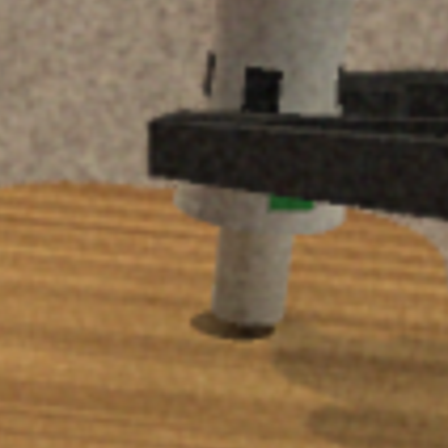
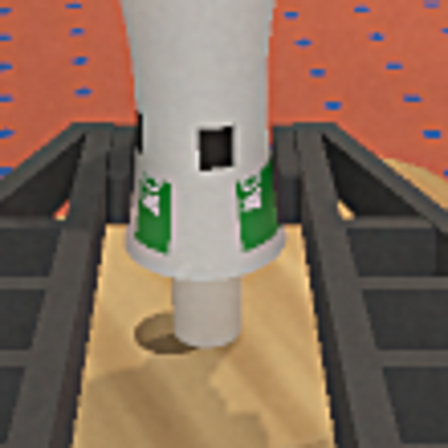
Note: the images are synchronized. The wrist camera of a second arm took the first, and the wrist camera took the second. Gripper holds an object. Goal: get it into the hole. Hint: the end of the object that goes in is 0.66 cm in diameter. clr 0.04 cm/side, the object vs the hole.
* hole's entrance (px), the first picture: (232, 325)
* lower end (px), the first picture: (246, 313)
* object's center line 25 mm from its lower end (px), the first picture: (278, 38)
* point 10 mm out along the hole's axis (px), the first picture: (243, 217)
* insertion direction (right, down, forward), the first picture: [-0.09, 0.92, 0.39]
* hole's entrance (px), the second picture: (173, 332)
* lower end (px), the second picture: (207, 328)
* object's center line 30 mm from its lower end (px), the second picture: (198, 35)
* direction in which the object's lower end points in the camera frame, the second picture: [0.03, 0.94, 0.35]
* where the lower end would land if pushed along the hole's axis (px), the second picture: (207, 330)
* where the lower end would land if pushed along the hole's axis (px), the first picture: (246, 315)
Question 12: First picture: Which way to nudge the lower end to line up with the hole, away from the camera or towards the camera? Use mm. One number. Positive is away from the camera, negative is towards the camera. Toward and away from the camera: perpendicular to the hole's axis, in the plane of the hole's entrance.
-3.1
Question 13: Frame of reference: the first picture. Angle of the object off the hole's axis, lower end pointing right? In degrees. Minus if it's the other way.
-0.5
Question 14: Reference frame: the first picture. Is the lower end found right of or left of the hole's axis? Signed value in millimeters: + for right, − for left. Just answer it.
1.1
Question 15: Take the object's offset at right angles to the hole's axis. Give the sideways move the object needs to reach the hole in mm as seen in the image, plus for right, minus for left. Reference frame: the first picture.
-1.1 mm
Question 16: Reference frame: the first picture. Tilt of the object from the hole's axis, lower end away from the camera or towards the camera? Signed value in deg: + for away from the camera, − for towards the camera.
-0.5
